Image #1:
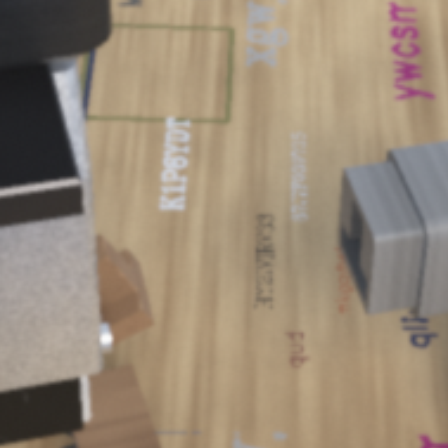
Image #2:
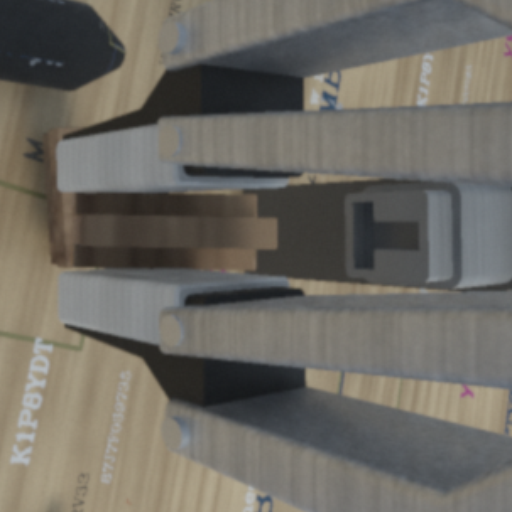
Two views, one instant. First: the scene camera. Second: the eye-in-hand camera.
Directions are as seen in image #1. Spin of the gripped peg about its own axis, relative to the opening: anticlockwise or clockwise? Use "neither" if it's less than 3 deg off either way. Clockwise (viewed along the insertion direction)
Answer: neither

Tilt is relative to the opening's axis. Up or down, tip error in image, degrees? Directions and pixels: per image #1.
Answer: Up 18°

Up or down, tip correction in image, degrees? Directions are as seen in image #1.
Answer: Down 18°

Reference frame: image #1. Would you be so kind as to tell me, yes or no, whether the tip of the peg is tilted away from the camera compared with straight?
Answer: No
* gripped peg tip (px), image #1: [126, 269]
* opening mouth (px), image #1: [355, 241]
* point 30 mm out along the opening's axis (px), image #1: [185, 269]
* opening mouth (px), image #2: [384, 235]
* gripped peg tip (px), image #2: [262, 233]
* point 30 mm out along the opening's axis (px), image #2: [292, 239]
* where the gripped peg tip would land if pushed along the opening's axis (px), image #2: [389, 229]
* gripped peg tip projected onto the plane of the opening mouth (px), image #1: [353, 231]
